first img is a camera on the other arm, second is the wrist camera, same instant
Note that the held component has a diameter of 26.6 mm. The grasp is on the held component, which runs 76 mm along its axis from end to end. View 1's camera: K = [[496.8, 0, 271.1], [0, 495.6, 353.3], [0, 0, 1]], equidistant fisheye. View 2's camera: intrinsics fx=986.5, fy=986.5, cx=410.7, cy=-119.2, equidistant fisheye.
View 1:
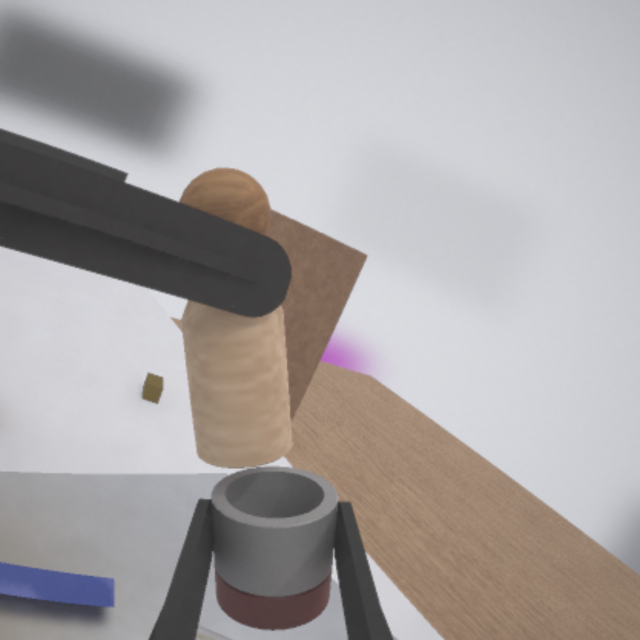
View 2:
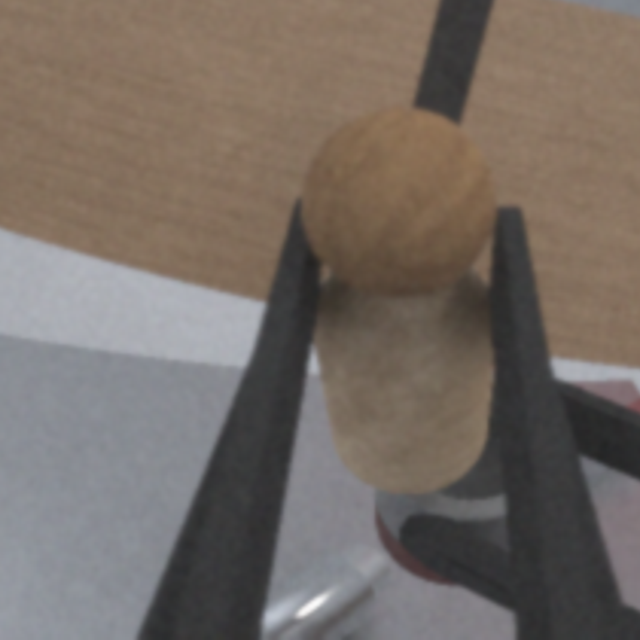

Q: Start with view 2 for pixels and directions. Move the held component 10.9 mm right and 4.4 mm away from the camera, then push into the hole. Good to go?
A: Not yet. Tilt the held component's tail end 2° right and 4° away from the camera, pivoting on its leading end. Then make that move, and slide it straight in.

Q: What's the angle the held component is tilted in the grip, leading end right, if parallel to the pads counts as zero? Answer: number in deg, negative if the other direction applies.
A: 3
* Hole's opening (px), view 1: (274,492)
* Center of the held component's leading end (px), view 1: (244,448)
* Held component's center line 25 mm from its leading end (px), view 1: (236,361)
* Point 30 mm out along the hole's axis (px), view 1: (276,386)
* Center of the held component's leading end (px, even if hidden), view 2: (409,426)
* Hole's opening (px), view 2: (470,436)
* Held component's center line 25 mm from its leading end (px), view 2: (405,357)
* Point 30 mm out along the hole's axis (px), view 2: (484,348)
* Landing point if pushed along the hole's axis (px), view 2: (407,451)
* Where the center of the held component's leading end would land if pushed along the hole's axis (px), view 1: (244,478)
